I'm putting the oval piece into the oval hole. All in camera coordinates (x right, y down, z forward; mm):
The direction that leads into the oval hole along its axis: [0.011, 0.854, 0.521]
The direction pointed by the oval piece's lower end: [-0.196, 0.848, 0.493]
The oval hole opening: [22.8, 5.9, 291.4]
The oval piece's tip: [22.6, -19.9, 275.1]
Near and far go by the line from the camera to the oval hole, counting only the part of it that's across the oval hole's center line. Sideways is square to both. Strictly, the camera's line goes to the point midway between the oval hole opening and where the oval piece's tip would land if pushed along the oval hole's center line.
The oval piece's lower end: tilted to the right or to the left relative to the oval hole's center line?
left

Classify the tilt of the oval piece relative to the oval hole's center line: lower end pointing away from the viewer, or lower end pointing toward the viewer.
toward

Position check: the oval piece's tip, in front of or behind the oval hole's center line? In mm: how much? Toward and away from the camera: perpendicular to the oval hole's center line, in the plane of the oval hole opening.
in front, 1 mm
